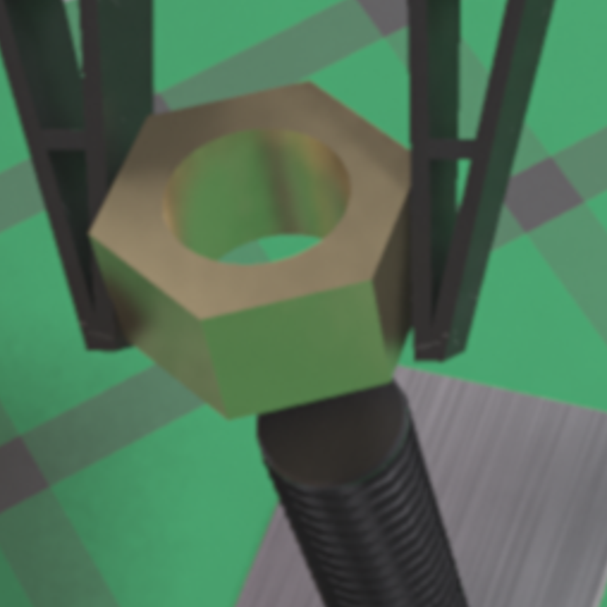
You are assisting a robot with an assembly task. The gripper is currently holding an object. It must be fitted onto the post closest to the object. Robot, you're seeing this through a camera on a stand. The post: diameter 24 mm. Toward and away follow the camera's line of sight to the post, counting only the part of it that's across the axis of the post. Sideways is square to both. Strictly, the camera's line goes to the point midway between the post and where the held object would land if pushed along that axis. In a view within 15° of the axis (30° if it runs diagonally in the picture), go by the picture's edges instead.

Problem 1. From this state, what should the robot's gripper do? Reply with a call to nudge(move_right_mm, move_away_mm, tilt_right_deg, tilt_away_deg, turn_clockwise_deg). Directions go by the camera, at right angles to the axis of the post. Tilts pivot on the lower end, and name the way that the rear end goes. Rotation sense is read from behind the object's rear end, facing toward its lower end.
nudge(1.0, -0.3, -5, -7, 0)
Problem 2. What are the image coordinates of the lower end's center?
(281, 300)
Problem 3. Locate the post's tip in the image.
(330, 418)
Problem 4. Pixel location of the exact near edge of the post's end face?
(351, 476)
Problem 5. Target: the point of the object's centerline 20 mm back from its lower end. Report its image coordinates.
(257, 197)
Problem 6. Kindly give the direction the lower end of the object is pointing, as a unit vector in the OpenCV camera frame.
[0.02, 0.56, 0.83]
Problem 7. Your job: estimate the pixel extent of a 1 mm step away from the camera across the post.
5.6
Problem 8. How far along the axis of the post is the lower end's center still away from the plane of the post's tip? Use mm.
31.1 mm
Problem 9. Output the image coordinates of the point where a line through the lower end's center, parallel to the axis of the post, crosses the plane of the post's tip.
(324, 418)
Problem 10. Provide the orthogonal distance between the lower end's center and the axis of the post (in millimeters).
1.0 mm
